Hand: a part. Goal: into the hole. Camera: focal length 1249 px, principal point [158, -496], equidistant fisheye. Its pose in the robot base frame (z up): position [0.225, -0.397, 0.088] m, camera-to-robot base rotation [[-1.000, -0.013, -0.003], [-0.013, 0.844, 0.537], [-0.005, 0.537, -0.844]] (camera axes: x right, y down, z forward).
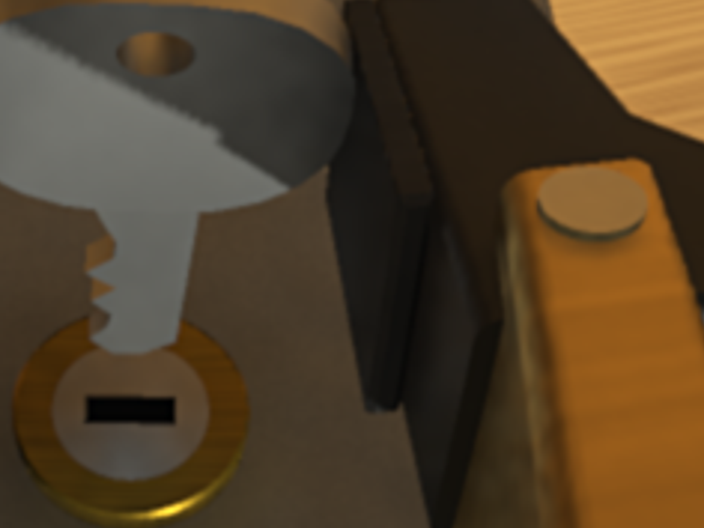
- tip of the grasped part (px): [126, 341]
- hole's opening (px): [130, 410]
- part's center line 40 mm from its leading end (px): [152, 67]
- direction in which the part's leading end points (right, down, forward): [-0.05, 0.87, 0.49]
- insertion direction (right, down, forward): [-0.01, 0.84, 0.54]
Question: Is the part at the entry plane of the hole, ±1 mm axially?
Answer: no
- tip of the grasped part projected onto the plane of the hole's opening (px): [127, 384]
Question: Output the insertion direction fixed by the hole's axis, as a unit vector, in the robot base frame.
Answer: [0.00, 1.00, 0.00]
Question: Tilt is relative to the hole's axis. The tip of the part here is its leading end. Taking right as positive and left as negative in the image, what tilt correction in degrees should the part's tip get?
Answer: 2°
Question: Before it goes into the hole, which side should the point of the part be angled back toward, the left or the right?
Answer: It should be angled back toward the right.
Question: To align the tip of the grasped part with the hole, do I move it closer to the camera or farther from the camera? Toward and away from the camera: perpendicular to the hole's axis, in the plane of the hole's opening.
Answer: closer
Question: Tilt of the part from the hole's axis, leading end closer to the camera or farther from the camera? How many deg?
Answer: closer, 3 degrees
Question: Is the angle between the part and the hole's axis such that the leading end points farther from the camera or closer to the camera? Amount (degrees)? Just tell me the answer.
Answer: closer, 3 degrees
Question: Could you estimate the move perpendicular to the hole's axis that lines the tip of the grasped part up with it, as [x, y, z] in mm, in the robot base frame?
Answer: [-0.3, 0.0, 2.4]
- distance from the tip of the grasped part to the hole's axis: 2.5 mm
